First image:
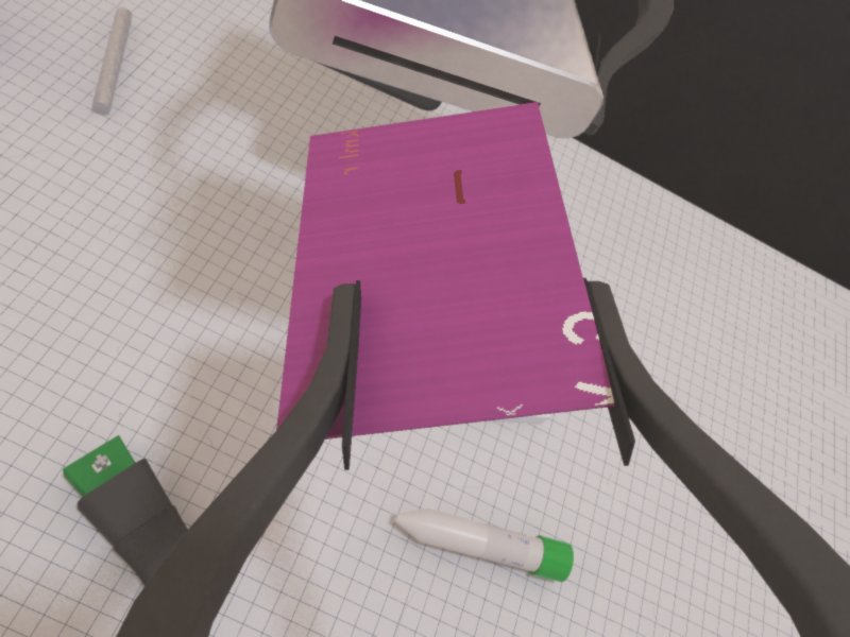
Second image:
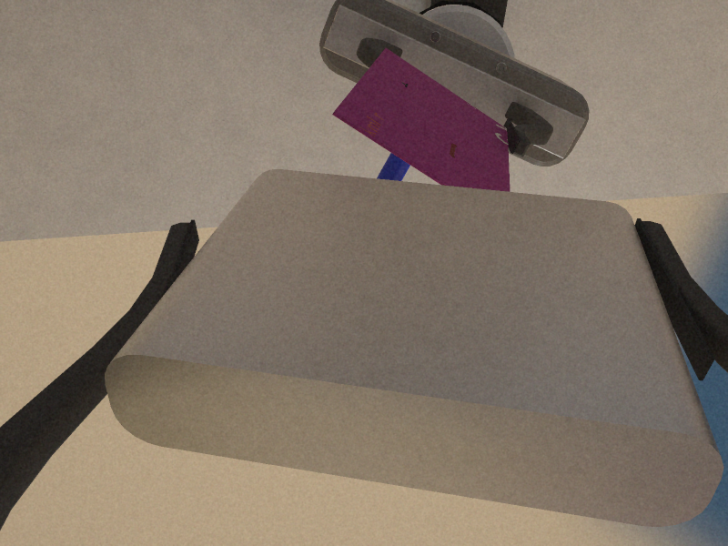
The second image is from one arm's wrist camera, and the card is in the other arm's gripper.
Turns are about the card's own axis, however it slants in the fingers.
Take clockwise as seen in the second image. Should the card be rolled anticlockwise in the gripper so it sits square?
yes

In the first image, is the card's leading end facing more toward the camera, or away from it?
away
